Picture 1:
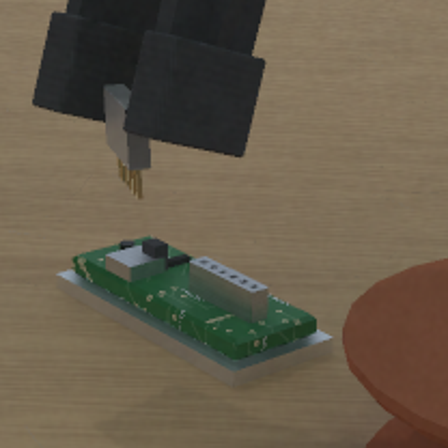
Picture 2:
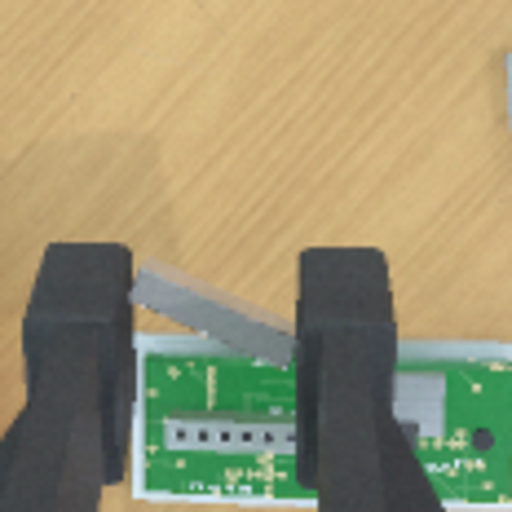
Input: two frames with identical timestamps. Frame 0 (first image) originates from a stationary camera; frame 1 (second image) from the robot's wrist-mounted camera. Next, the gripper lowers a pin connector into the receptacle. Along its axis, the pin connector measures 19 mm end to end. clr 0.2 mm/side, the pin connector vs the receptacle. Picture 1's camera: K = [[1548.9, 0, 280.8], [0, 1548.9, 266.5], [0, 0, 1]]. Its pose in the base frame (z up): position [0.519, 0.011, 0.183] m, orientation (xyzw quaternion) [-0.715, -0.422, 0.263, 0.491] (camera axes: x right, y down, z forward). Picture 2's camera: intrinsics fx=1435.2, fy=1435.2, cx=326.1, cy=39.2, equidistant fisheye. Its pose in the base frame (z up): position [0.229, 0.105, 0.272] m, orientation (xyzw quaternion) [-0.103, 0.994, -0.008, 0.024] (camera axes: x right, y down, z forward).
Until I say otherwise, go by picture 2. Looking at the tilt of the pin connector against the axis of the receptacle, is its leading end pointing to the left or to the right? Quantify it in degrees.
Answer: 5 degrees left
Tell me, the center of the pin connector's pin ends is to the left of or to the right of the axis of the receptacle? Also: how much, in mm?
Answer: 0.7 mm right
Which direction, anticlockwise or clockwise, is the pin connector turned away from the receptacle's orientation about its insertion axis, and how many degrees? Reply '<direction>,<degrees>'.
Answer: clockwise,24
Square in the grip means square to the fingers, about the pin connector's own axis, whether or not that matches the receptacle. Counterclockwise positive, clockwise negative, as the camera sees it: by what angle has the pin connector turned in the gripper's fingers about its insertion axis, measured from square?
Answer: -24°
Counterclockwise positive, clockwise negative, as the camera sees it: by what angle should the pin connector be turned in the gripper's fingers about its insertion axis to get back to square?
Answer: 24°
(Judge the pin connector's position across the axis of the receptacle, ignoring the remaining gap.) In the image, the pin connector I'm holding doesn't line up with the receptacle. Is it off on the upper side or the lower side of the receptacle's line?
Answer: upper
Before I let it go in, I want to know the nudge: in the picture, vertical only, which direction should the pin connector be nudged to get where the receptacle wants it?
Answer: Down
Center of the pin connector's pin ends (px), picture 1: [130, 187]
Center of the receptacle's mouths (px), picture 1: [228, 273]
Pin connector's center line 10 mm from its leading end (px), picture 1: [127, 140]
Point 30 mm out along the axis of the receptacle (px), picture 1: [231, 145]
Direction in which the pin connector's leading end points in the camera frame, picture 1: [0.03, 0.94, 0.33]
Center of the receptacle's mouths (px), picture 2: [235, 437]
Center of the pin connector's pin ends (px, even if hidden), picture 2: [218, 297]
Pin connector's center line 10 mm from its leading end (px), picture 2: [215, 308]
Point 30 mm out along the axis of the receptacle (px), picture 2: [212, 491]
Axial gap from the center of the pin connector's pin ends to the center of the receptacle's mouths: 25.9 mm
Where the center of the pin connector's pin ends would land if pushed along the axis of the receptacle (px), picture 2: [238, 271]
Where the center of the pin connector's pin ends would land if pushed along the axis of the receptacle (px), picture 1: [130, 302]
